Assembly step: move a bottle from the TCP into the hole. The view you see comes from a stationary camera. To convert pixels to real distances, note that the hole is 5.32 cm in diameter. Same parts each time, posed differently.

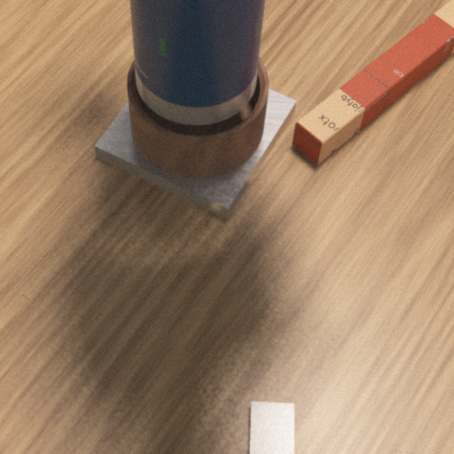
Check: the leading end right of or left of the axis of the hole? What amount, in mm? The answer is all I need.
Left, 0.8 mm

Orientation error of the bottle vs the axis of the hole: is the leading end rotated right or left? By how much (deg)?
0°

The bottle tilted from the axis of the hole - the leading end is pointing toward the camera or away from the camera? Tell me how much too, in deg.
0°

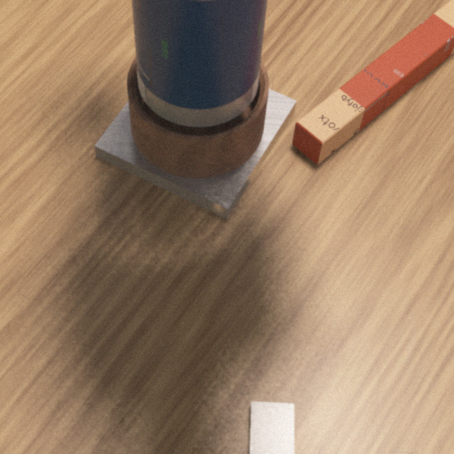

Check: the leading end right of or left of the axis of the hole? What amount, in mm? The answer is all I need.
0.0 mm

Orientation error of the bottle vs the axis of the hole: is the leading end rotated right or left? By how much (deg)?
0°

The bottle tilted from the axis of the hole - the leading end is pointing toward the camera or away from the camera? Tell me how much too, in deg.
0°

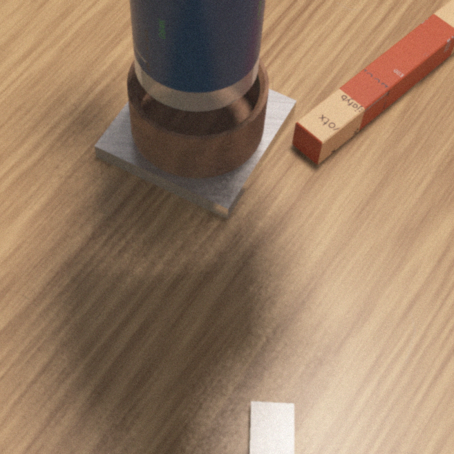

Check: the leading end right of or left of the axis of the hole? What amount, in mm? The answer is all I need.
Left, 0.7 mm

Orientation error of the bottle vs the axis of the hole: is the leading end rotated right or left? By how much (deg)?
0°

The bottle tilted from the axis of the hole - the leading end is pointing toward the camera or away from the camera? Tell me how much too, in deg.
0°

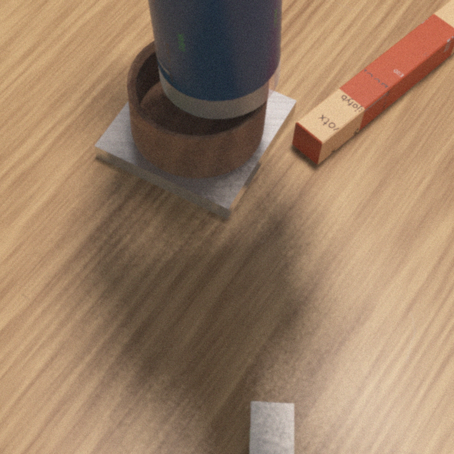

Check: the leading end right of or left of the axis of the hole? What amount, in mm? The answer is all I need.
Right, 9.2 mm

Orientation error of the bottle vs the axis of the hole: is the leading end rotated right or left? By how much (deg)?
Right, 4°

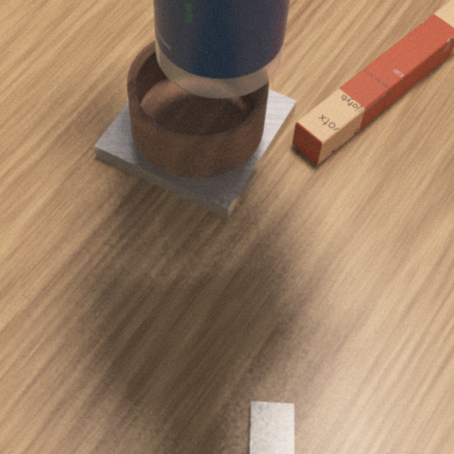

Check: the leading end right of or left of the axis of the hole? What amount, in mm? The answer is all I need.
Right, 8.3 mm

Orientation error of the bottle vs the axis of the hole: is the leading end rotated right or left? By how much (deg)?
0°

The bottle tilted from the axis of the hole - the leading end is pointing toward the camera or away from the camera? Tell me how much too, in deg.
0°

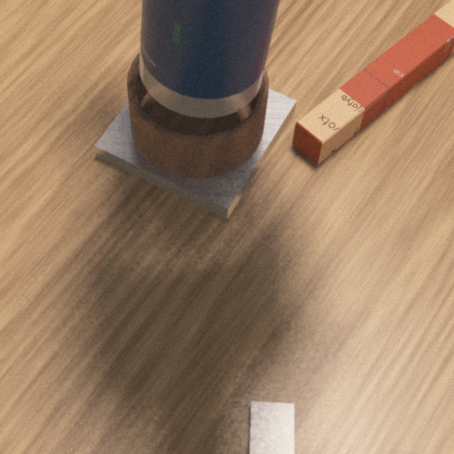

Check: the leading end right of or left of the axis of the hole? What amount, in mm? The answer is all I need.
Right, 1.1 mm

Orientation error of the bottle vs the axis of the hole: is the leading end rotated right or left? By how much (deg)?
Left, 4°

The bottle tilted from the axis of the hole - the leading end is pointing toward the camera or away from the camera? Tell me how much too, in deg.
Toward, 1°

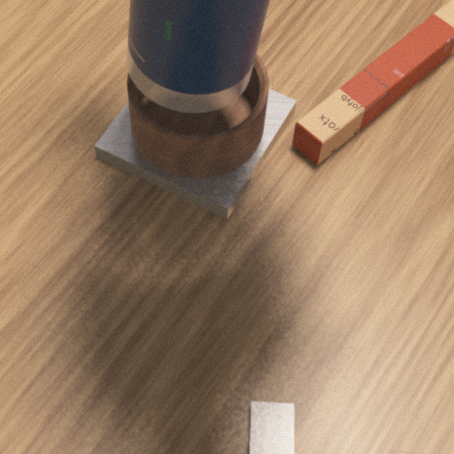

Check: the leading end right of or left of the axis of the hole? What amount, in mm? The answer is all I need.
Left, 3.9 mm

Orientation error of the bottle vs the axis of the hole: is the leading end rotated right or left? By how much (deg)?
Left, 6°

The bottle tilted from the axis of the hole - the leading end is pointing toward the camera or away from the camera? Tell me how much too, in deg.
Away, 1°
